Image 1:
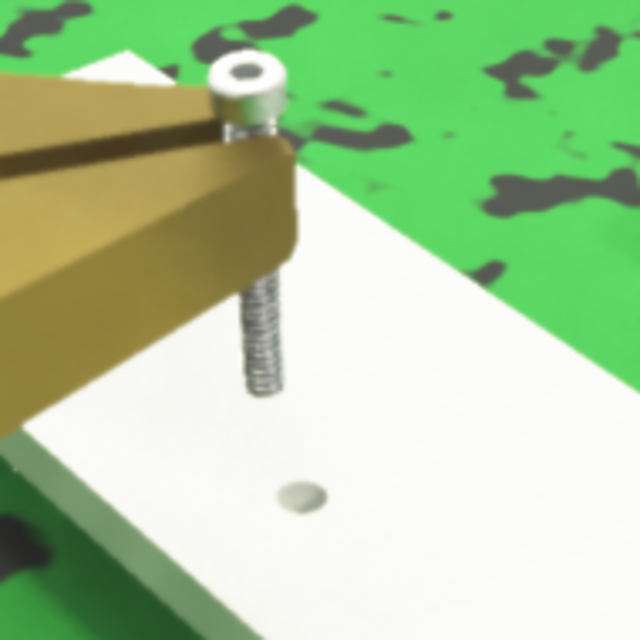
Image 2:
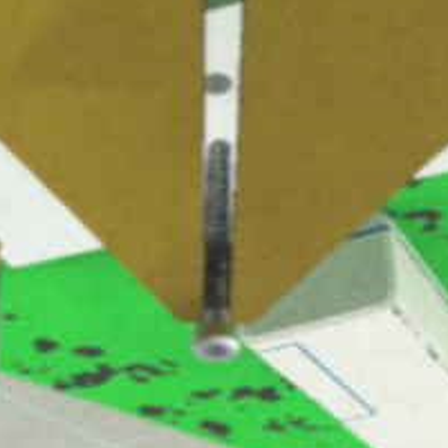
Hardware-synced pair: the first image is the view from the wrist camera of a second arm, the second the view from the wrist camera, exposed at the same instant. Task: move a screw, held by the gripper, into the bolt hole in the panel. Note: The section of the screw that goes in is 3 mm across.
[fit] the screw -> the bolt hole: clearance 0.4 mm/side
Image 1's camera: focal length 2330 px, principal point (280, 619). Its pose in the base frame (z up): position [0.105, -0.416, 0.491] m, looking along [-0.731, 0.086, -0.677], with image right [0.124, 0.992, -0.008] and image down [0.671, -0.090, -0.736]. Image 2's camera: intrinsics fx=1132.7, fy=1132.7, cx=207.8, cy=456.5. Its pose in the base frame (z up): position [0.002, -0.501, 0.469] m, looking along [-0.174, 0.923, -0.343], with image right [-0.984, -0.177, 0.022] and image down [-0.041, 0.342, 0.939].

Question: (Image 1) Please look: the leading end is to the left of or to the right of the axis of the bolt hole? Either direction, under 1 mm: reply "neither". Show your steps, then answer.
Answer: Leading end at (265, 387), bolt hole at (302, 497)
Gap along the axis ≈ 10.0 mm
Pushed straight in, it lands at (267, 502)
Its miss has a component of 35.0 px to the left
Scale that way ≈ 14.37 px/mm
Offset = 35.0 / 14.37 = 2.4 mm
=> Left
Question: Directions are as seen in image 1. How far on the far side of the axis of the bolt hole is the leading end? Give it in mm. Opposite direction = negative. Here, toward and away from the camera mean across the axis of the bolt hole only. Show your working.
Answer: Image 1: leading end at (265, 387), bolt hole at (302, 497)
Image 2: leading end at (220, 147), bolt hole at (215, 84)
Let g be the gap along the axis, d the offset away from image 1's camera, and s the offset to the right in image 1
s ≈ -2.4 mm
In image 1 it looks 7.4 mm out along the axis: 0.77 g + 0.64 d + 0.01 s = 7.4
In image 2 it looks 0.3 mm across the axis (right is positive): 0.95 d - 0.32 s = 0.3
Solving: g = 10.1 mm, d = -0.5 mm
=> -0.5
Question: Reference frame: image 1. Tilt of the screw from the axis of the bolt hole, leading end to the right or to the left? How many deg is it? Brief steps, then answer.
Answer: Leading end at (265, 387)
20 mm back along its center line: (250, 133)
If it were straight, that would be at (261, 122)
The difference has a component of 10.8 px to the left
At about 16.49 px/mm, that's 10.8 / 16.49 = 0.7 mm
Its rear end leans asin(0.7 / 20) = 2° that way, so its leading end points to the right
=> Right, 2°
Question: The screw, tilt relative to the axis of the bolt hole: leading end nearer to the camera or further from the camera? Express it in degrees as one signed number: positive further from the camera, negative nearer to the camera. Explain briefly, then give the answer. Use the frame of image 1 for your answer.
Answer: If it were straight, the screw would be seen about 53° from end-on
It's seen about 50° from end-on
Its rear end leans 53 - 50 = 3° nearer to the camera, so its leading end points further from the camera
=> +3
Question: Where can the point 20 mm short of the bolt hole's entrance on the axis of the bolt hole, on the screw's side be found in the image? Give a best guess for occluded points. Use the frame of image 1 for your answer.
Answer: (301, 255)
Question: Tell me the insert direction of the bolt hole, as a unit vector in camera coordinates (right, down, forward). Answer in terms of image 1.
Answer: [0.01, 0.74, 0.68]
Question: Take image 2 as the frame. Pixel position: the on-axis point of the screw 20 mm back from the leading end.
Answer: (216, 312)
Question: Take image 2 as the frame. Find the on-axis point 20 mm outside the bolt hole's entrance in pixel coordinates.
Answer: (220, 242)
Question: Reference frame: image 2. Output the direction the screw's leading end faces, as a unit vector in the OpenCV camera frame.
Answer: [0.02, -0.92, 0.39]
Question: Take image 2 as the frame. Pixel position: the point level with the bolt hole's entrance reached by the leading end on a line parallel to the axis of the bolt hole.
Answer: (218, 69)
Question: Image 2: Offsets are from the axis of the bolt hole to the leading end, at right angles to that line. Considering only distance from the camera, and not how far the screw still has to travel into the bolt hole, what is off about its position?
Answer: It is too close to the camera
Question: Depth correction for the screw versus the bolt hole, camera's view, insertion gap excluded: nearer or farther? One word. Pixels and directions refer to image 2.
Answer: farther
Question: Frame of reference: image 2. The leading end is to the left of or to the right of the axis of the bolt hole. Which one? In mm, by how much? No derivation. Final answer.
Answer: Right, 0.3 mm
